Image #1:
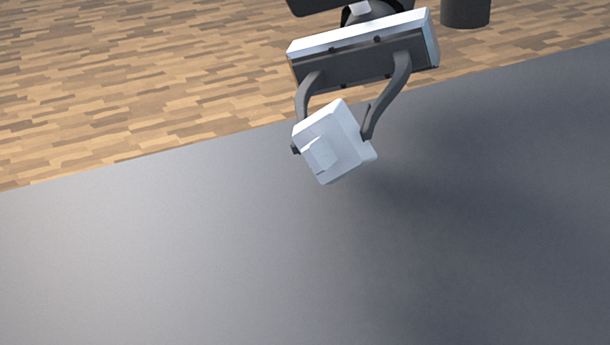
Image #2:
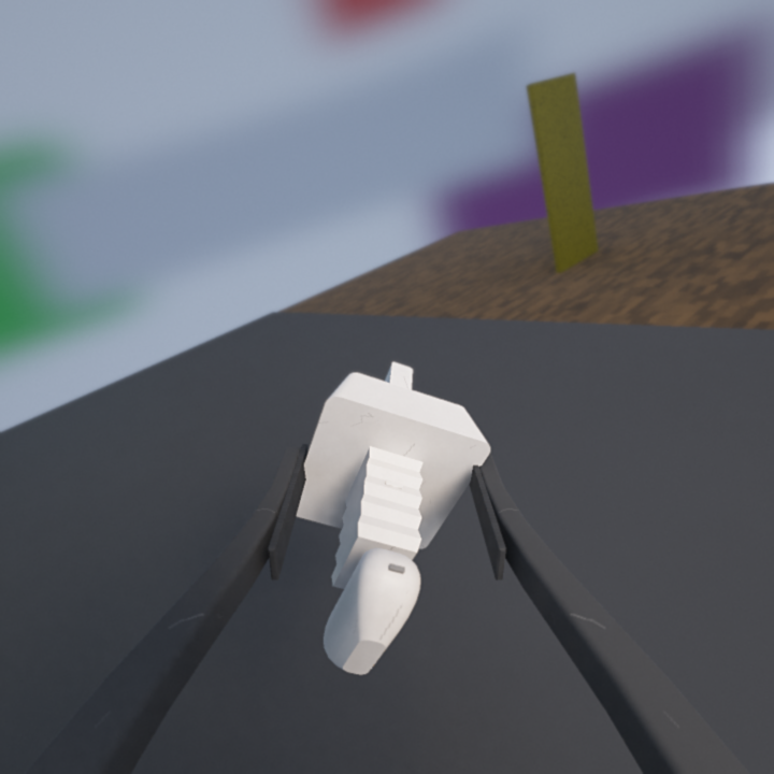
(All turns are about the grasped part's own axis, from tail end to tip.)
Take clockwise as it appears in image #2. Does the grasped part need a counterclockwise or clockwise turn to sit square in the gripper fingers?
counterclockwise
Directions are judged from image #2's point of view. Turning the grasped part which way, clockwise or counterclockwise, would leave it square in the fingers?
counterclockwise
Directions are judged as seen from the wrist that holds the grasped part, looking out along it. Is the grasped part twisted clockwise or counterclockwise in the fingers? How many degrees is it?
clockwise, 19°
